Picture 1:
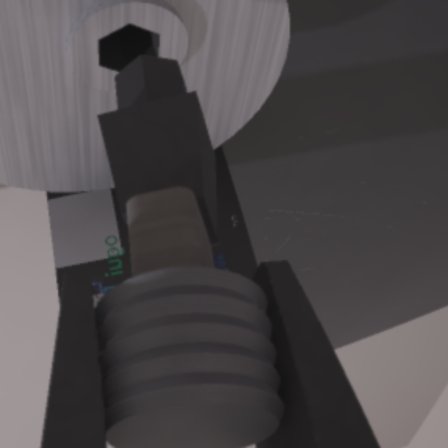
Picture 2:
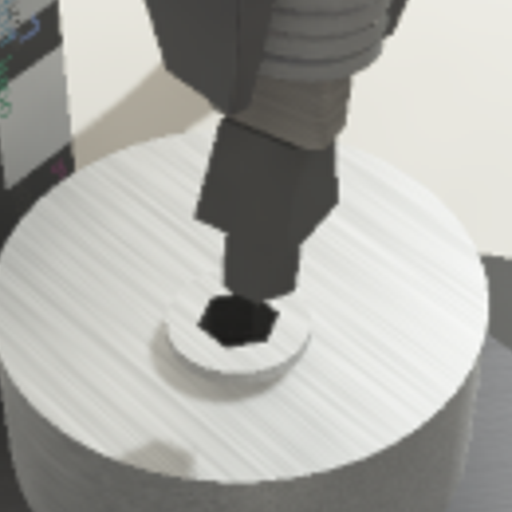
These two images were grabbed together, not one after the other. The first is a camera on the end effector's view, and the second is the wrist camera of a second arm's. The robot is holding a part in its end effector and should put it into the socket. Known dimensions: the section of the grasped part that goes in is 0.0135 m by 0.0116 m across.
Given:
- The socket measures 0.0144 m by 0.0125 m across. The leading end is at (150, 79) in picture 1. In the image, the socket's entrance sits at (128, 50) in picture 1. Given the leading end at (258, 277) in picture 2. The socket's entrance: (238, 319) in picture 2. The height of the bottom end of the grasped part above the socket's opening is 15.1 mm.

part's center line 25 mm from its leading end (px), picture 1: (166, 189)
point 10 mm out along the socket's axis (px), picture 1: (138, 84)
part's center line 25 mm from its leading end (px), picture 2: (273, 152)
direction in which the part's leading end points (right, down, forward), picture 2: [-0.05, 0.70, 0.72]
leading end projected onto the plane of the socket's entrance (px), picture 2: (258, 342)
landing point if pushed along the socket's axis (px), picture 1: (135, 26)
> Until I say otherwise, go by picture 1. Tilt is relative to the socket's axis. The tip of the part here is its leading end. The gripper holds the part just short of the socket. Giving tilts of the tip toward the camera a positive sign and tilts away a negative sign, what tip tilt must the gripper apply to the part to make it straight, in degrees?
+2°
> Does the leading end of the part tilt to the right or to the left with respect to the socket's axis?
right
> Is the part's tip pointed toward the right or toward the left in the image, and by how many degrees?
Toward the right, 5°
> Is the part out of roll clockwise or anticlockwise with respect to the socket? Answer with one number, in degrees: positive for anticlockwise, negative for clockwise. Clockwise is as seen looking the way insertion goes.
+17
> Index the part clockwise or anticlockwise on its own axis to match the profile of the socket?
clockwise
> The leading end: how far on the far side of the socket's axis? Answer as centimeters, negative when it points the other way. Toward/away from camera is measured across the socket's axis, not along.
-0.6
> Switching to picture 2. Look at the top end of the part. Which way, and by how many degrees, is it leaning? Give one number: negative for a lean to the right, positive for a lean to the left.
-5°
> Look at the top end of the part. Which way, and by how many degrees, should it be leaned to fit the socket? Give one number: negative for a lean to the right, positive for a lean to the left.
+5°
